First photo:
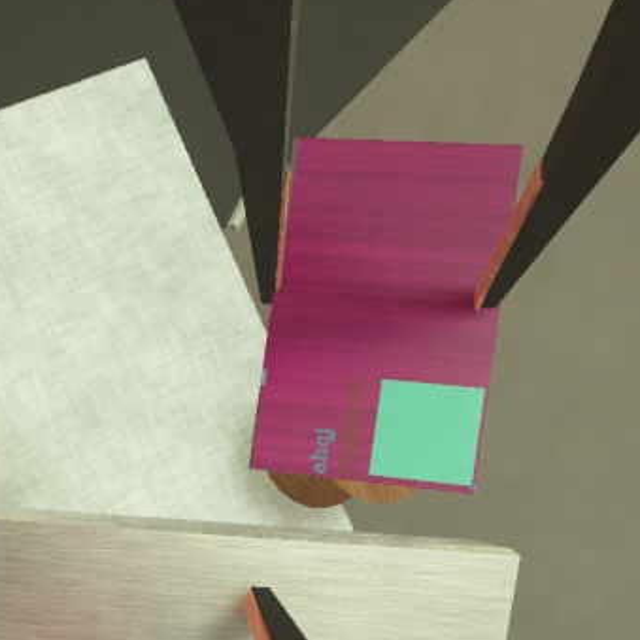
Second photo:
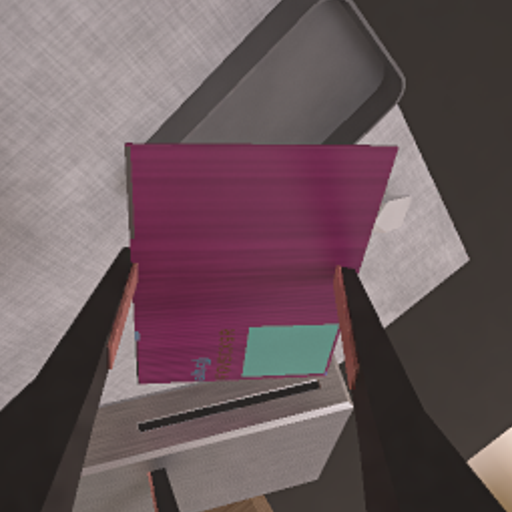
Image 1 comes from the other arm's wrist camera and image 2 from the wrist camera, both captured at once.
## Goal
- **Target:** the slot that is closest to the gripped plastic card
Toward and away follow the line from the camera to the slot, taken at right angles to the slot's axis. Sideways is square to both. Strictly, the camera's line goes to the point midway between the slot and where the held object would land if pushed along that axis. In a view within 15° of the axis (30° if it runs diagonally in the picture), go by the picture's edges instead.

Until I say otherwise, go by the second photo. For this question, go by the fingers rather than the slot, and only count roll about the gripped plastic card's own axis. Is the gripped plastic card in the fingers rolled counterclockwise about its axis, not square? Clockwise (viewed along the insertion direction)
yes
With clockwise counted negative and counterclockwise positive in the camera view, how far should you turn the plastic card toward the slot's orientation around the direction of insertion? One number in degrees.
+10.2°
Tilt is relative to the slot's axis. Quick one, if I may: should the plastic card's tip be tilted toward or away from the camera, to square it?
Away
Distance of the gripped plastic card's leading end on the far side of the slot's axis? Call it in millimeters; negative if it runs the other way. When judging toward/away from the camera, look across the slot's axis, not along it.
2.6
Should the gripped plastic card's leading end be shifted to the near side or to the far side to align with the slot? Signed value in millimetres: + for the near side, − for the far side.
2.6
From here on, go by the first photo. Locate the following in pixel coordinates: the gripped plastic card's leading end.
(358, 480)
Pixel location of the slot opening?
(352, 534)
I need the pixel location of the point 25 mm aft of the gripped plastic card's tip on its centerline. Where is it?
(371, 382)
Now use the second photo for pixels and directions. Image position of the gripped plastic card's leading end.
(233, 379)
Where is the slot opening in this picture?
(231, 405)
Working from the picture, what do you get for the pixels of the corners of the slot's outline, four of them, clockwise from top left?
(137, 423), (317, 380), (320, 387), (139, 432)
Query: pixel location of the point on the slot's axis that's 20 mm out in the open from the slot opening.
(234, 378)
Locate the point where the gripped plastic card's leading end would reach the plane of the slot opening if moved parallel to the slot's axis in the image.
(231, 396)
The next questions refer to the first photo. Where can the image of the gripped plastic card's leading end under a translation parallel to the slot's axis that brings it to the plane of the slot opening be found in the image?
(351, 533)
